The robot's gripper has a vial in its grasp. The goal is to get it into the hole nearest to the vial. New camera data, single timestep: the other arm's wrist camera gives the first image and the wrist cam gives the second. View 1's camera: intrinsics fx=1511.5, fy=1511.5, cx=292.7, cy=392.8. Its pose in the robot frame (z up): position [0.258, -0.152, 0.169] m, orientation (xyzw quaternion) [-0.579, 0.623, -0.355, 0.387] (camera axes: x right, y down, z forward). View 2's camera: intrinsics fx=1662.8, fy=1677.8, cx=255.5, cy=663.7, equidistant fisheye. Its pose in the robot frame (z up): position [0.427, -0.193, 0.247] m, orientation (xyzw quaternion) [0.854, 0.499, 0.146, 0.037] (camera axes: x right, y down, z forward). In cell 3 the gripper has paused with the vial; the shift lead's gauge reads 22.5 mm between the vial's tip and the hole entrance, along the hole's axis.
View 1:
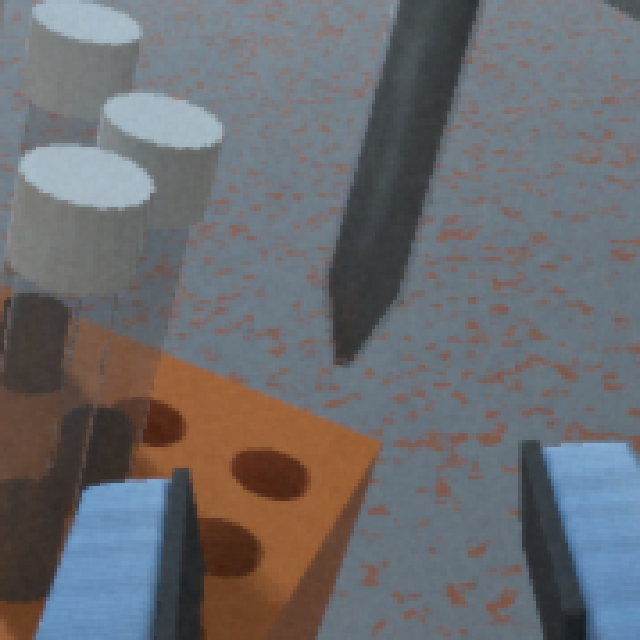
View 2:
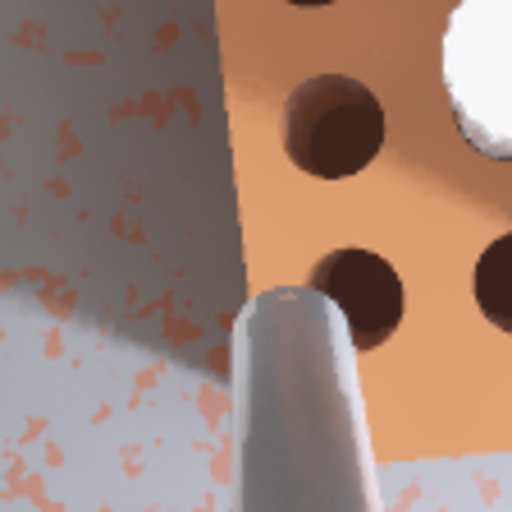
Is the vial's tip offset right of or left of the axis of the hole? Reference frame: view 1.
right
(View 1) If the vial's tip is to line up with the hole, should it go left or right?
left
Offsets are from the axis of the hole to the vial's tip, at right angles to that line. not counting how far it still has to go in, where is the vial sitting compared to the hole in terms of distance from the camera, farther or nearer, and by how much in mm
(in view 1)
nearer, 1.7 mm
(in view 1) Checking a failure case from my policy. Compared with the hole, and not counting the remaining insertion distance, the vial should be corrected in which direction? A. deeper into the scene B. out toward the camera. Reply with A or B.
A
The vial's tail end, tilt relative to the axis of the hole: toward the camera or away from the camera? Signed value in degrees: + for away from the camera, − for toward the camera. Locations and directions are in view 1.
18
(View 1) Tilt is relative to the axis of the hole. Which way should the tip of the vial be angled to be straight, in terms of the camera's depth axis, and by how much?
Away from the camera, 18°
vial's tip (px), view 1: [342, 363]
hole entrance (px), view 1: [271, 473]
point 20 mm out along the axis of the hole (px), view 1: [304, 361]
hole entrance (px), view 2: [351, 300]
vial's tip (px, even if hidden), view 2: [287, 307]
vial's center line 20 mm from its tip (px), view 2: [294, 377]
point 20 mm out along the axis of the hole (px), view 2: [341, 307]
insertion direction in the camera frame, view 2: [0.11, -0.25, 0.96]
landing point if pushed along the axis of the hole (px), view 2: [305, 299]
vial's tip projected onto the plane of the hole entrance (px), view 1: [302, 490]
